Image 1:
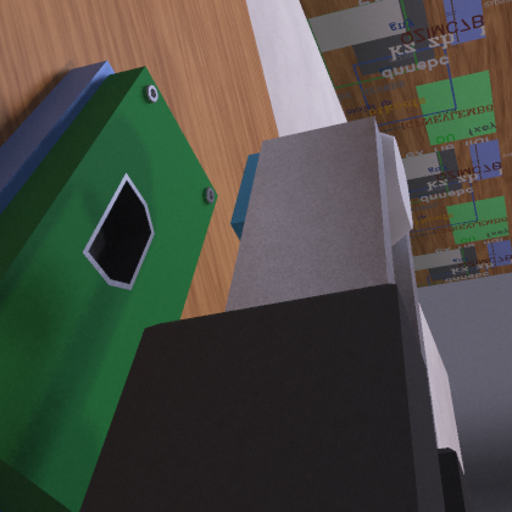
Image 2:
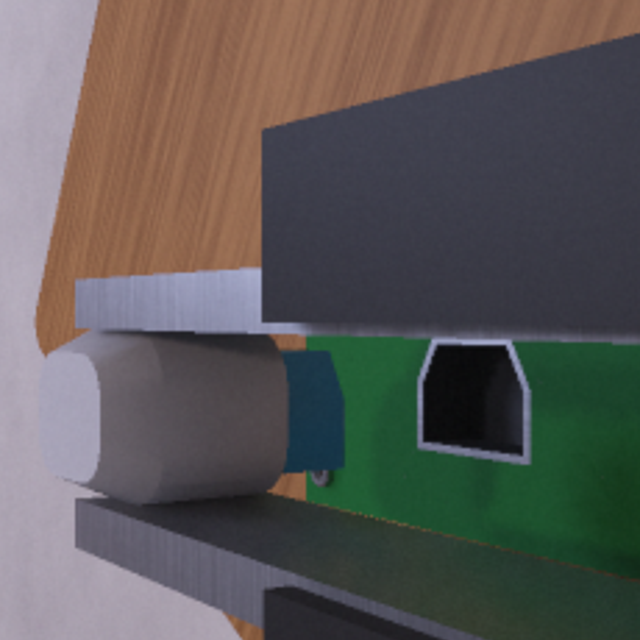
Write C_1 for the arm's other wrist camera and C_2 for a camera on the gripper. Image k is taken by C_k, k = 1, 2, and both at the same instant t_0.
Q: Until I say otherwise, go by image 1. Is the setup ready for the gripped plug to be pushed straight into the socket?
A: Yes. It's lined up and straight, so push it straight in.
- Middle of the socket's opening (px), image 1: (125, 235)
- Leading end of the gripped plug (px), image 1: (251, 210)
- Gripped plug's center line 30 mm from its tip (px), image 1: (394, 183)
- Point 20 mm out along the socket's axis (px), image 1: (211, 218)
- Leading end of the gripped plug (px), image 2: (299, 404)
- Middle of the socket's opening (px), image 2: (470, 396)
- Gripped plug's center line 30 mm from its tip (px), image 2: (82, 415)
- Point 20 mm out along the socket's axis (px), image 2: (355, 402)
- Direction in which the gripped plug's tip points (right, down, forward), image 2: [0.87, 0.00, 0.49]
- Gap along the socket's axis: 28.9 mm
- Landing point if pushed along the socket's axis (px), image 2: (470, 396)
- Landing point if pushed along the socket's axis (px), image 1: (125, 235)
